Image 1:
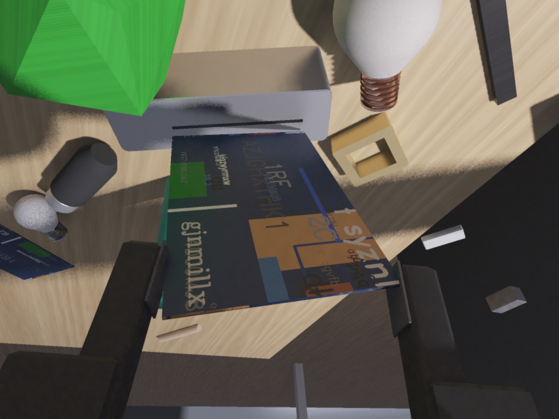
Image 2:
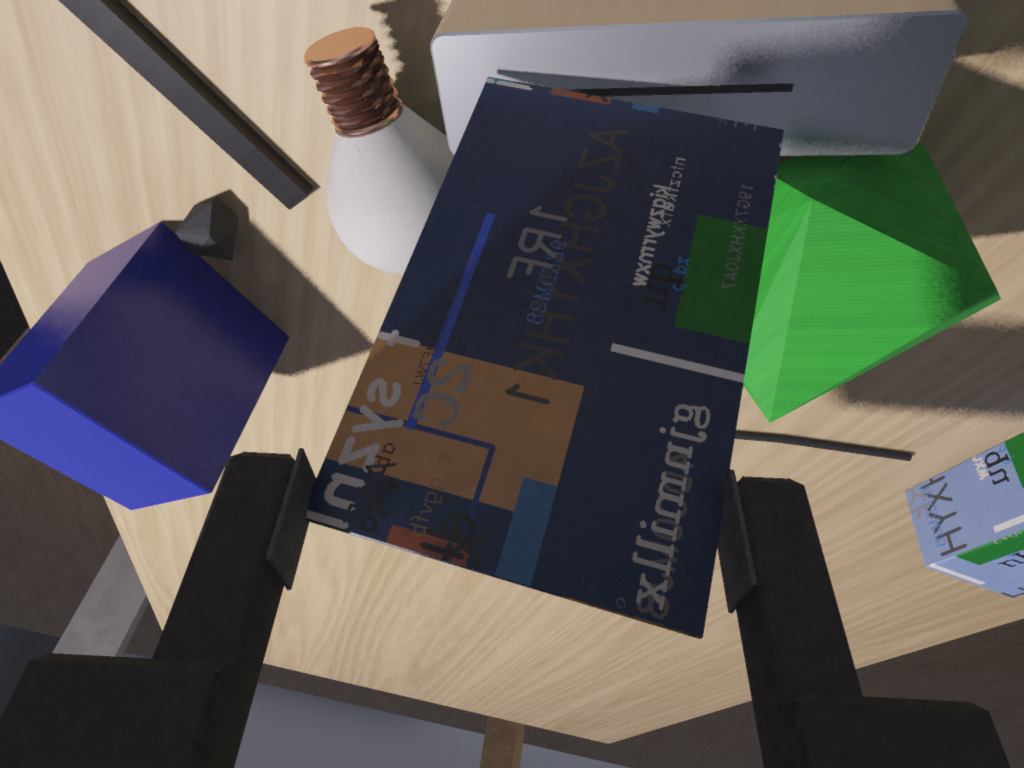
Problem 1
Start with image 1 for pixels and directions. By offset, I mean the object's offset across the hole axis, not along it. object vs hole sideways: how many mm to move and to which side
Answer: 1 mm, left
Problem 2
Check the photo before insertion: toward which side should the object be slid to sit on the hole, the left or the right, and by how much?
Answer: The left, 1 mm
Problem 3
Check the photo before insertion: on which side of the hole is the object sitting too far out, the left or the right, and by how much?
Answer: The right, 1 mm
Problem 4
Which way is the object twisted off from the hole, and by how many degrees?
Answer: Clockwise, 7°
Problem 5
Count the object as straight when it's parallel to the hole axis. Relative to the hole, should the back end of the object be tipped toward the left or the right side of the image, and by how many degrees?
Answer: Toward the left side, 8 degrees
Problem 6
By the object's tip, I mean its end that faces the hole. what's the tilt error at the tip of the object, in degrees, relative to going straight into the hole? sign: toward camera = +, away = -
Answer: -15°
